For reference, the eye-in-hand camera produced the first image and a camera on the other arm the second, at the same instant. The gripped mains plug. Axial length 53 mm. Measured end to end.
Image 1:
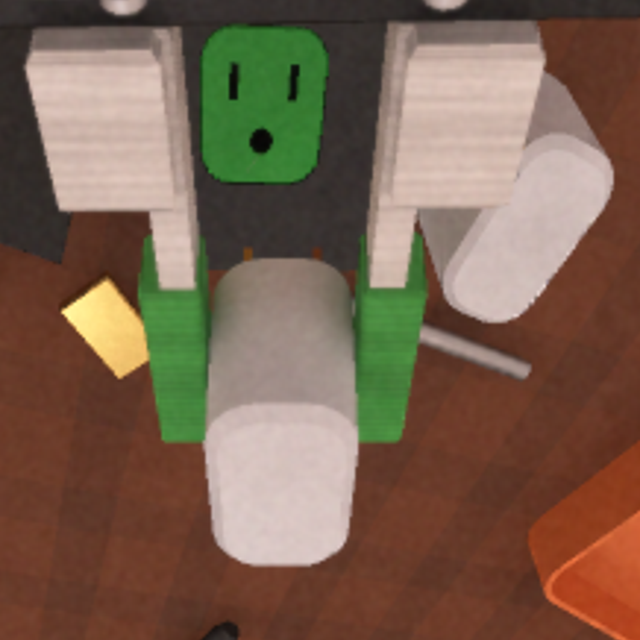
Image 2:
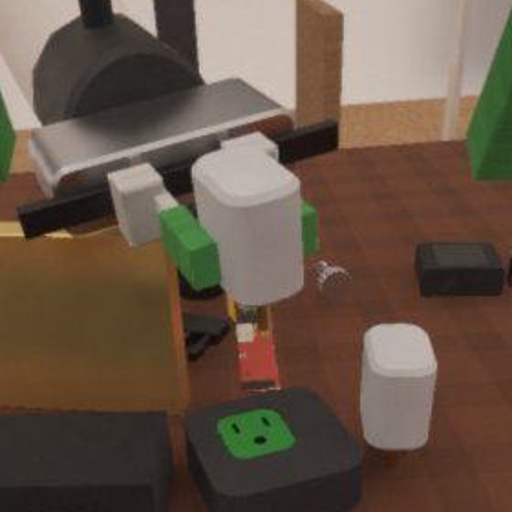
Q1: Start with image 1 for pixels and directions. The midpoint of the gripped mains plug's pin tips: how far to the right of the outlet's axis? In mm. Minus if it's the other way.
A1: -2.1
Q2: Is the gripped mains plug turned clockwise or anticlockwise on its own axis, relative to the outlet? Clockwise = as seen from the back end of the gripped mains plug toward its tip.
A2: Anticlockwise
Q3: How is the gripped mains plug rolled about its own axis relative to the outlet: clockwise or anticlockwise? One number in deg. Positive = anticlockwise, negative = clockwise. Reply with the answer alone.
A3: 4
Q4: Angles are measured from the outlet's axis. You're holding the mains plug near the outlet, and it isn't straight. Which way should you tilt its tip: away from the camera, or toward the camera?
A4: away
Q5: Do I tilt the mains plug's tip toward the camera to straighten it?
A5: No.
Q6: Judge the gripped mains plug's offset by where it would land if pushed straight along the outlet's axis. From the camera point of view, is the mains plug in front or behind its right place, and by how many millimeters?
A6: Behind, 8.0 mm
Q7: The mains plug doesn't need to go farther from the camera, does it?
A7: No, it doesn't.
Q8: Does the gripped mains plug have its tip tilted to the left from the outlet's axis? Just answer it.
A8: No
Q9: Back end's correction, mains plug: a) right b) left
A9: a
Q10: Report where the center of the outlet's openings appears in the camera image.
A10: [262, 110]
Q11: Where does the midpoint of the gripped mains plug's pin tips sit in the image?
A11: [282, 287]
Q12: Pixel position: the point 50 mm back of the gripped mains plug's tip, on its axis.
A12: [280, 489]
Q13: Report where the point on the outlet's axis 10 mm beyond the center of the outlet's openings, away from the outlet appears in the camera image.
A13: [266, 132]
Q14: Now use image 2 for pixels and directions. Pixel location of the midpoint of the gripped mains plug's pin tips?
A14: [257, 320]
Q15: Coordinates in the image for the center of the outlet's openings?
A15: [255, 431]
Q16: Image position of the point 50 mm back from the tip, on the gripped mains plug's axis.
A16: [244, 178]
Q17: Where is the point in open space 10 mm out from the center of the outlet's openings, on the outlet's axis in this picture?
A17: [254, 410]
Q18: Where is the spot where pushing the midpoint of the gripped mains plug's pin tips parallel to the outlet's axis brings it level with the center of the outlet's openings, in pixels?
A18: [261, 443]
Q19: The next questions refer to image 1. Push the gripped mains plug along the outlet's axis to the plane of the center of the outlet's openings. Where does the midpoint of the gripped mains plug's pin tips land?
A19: [260, 153]
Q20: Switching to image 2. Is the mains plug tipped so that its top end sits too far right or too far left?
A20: left
